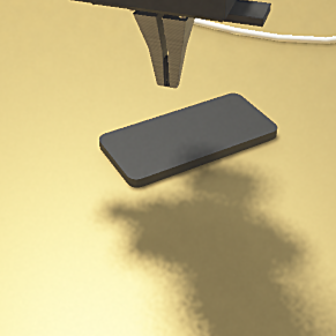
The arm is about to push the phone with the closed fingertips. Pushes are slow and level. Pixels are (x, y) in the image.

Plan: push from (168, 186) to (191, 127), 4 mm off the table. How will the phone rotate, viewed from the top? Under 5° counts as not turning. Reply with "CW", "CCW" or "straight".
CW
